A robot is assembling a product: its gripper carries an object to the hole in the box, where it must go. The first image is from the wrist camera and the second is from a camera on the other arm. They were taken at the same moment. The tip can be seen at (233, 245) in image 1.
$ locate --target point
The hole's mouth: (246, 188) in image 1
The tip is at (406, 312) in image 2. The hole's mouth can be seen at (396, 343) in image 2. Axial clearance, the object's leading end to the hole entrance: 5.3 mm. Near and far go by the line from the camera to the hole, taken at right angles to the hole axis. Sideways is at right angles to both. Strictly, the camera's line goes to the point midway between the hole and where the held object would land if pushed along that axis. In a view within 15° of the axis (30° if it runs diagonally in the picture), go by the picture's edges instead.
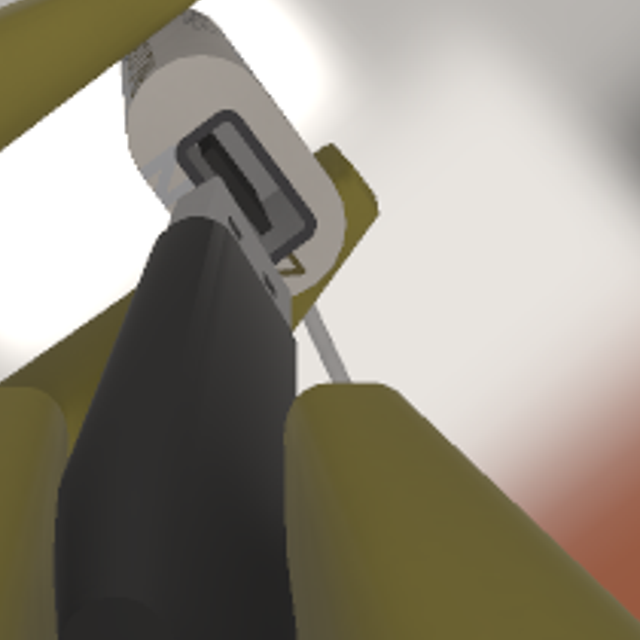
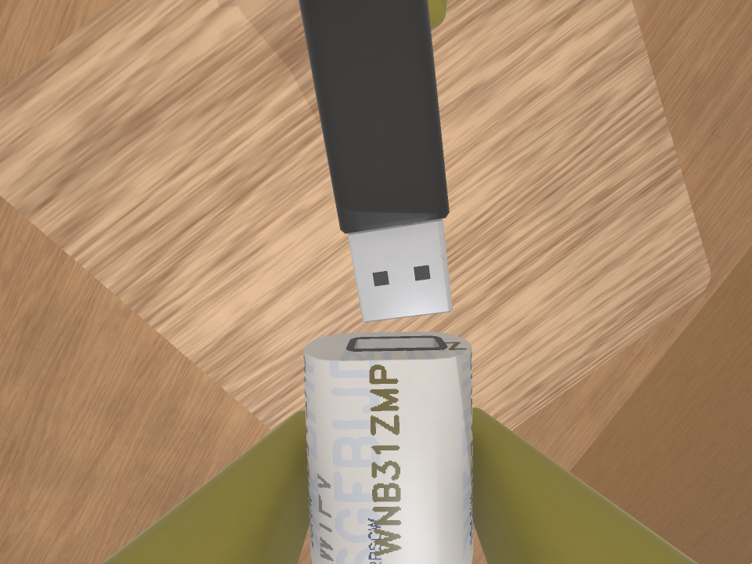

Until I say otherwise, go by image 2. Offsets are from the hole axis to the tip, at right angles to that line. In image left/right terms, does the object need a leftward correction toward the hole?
Yes
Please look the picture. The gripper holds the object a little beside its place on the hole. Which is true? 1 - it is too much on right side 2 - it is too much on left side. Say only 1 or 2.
1
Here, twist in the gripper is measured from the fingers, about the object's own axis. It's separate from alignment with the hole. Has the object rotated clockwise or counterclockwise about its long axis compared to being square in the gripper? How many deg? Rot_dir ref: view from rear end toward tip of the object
counterclockwise, 31.2°
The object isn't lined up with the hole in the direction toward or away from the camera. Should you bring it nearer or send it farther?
Farther
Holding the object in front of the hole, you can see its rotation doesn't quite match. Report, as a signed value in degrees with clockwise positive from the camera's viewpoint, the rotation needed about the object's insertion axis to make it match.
-4.1 degrees
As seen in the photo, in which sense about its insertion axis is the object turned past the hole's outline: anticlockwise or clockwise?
clockwise
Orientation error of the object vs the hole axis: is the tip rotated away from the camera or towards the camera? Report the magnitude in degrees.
away, 8.6°
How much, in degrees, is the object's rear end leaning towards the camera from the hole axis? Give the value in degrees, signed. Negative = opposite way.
8.6
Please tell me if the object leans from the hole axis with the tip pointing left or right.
right
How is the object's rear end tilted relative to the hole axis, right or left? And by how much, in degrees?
left, 6.9°
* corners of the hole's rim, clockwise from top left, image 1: (184, 151), (228, 119), (307, 225), (264, 258)
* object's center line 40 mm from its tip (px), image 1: (181, 545)
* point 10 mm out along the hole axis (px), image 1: (263, 228)
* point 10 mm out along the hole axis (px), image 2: (394, 278)
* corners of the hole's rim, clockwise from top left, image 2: (357, 339), (433, 337), (440, 347), (353, 349)
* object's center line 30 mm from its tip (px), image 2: (372, 72)
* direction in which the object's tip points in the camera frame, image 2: [0.15, 0.97, 0.18]
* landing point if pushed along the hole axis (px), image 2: (407, 350)
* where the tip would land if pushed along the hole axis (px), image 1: (226, 223)
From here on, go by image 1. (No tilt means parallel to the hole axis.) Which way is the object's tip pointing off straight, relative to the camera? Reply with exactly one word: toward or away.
away
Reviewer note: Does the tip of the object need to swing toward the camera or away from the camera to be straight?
The tip needs to swing 5.0° toward the camera.
